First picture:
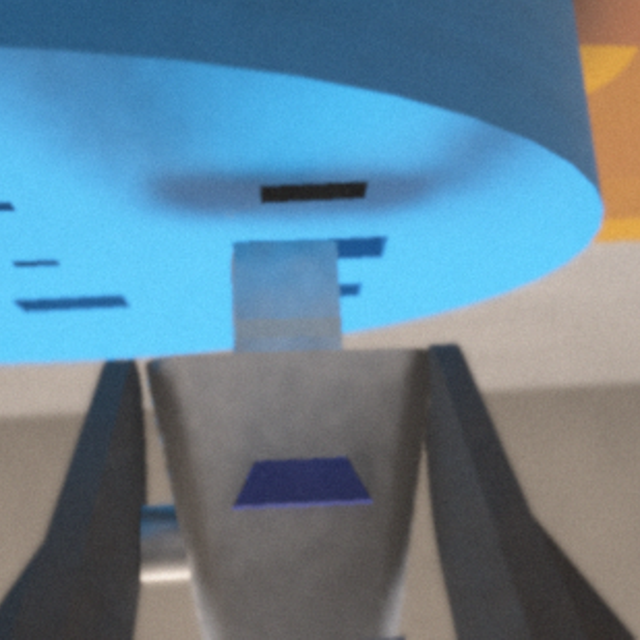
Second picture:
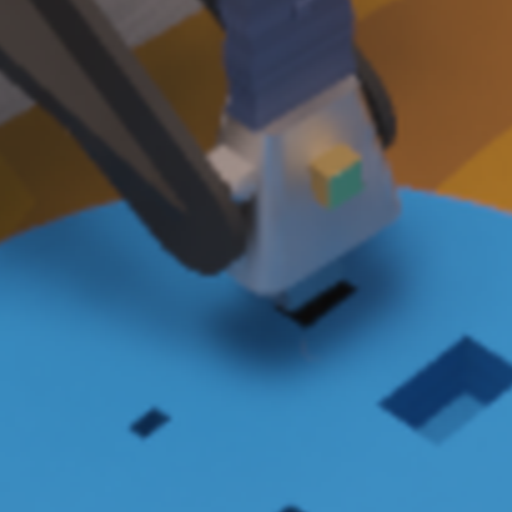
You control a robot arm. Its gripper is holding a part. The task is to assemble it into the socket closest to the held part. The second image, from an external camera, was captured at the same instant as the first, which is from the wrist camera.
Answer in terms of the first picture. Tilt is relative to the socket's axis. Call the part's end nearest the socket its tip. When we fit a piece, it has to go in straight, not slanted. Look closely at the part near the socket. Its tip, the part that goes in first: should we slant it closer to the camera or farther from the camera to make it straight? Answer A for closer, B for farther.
A
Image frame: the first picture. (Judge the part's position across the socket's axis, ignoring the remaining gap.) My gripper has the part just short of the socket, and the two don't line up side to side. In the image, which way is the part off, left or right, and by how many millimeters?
Left, 3 mm
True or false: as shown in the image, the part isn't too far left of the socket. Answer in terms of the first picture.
False
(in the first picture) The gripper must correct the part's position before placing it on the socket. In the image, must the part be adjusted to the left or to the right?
To the right
